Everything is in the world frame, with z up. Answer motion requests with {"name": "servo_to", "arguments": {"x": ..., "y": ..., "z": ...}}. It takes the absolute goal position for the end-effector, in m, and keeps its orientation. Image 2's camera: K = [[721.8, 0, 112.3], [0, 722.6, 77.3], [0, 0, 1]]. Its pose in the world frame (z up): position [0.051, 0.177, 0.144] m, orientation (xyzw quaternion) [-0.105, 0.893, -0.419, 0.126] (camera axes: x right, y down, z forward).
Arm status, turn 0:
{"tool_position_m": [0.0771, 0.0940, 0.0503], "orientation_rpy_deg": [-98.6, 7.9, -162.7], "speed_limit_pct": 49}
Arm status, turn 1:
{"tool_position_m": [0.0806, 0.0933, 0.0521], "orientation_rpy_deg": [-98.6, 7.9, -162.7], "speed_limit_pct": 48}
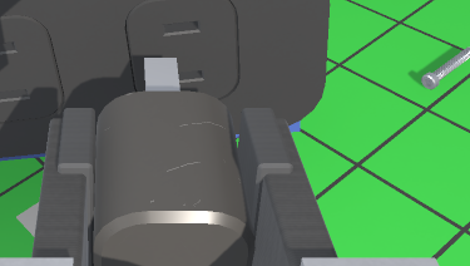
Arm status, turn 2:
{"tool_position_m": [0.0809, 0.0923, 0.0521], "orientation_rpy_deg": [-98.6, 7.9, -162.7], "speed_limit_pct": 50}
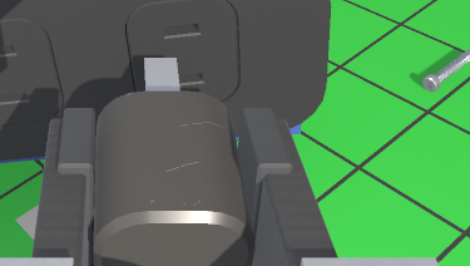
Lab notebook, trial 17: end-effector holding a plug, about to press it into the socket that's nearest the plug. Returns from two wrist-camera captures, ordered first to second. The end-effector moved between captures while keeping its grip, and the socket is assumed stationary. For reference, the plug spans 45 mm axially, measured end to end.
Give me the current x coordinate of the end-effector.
0.0809

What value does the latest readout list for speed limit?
50%

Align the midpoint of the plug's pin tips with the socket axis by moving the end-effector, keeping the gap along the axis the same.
{"name": "servo_to", "arguments": {"x": 0.0754, "y": 0.0906, "z": 0.0541}}

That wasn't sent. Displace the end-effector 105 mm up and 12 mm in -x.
{"name": "servo_to", "arguments": {"x": 0.0689, "y": 0.0923, "z": 0.1571}}
